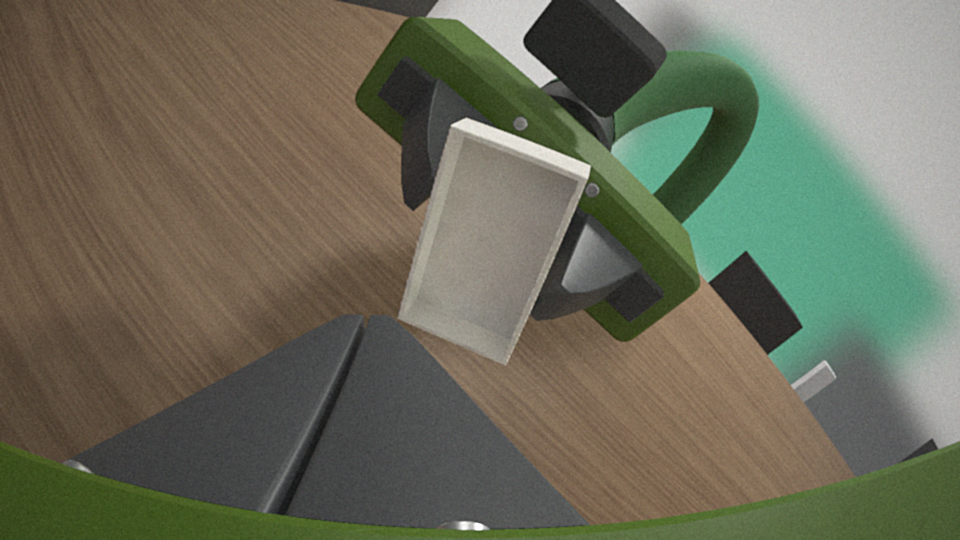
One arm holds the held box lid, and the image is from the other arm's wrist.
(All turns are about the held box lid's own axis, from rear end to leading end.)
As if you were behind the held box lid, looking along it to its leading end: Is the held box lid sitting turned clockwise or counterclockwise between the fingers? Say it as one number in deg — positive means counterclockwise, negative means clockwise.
-21.9
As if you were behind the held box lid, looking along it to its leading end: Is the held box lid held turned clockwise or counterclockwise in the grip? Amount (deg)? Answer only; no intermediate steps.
21.9° clockwise
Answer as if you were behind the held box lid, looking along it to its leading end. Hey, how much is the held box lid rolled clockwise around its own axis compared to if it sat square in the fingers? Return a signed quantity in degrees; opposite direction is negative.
21.9
